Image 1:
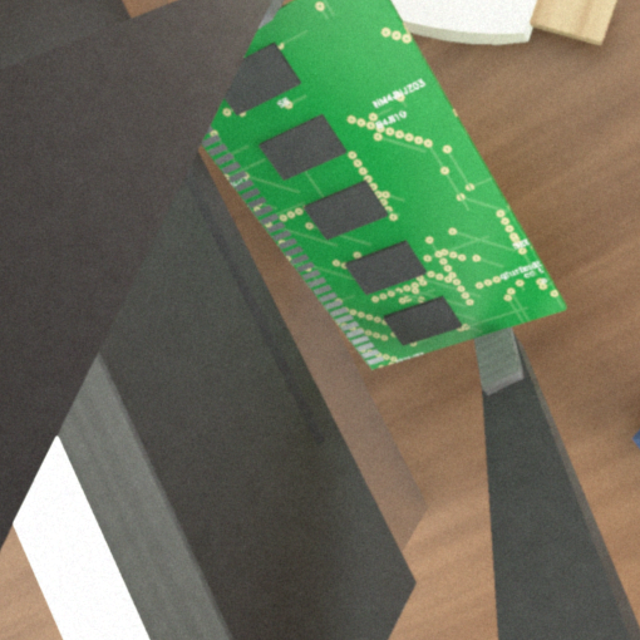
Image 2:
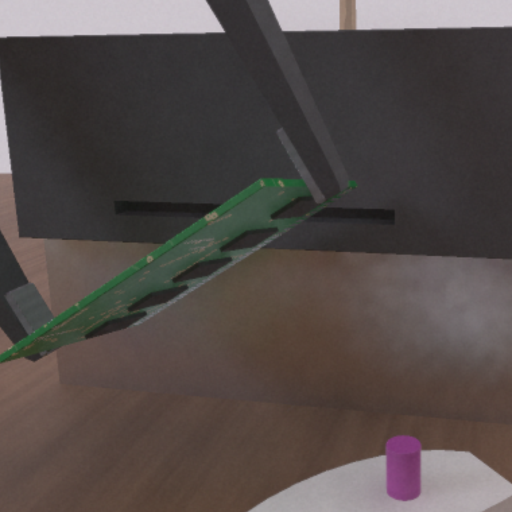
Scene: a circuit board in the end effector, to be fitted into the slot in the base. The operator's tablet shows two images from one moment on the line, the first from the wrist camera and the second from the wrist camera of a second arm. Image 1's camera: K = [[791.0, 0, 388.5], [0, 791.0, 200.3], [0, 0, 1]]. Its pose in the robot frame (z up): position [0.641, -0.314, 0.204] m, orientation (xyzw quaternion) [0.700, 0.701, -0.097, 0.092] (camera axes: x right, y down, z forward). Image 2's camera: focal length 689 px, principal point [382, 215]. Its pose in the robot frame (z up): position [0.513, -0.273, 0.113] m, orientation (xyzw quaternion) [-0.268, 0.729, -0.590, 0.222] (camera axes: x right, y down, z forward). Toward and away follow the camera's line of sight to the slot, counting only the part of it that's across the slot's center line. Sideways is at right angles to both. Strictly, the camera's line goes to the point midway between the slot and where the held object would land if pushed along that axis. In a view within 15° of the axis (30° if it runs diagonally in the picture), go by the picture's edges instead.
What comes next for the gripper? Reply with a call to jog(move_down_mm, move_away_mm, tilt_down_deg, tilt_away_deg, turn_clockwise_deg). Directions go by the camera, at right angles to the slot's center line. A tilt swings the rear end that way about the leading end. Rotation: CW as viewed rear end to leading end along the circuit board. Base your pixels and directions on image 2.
jog(-8.5, -5.9, 12, -3, 32)

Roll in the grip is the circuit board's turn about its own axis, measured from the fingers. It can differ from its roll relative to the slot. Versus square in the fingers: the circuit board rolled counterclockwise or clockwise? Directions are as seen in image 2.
counterclockwise

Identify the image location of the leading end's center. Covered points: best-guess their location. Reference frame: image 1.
[273, 237]

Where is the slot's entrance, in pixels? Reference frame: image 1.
[224, 249]

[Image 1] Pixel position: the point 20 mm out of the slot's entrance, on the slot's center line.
[318, 192]

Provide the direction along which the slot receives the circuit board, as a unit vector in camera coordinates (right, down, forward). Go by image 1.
[-0.84, 0.49, 0.23]

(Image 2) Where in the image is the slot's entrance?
[248, 212]

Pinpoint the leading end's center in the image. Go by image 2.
[240, 257]

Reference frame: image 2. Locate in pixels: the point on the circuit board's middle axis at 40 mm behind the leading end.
[127, 277]

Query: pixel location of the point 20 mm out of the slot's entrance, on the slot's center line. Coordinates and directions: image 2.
[214, 230]

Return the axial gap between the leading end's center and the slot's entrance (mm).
5.0 mm

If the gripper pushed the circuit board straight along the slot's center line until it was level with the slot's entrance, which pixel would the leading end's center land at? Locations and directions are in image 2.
[247, 252]

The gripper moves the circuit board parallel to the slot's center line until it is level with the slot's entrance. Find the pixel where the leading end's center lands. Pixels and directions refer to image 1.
[252, 250]

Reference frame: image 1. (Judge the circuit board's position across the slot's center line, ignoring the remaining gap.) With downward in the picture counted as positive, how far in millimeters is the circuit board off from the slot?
+2.7 mm

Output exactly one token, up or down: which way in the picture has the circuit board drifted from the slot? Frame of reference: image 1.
down
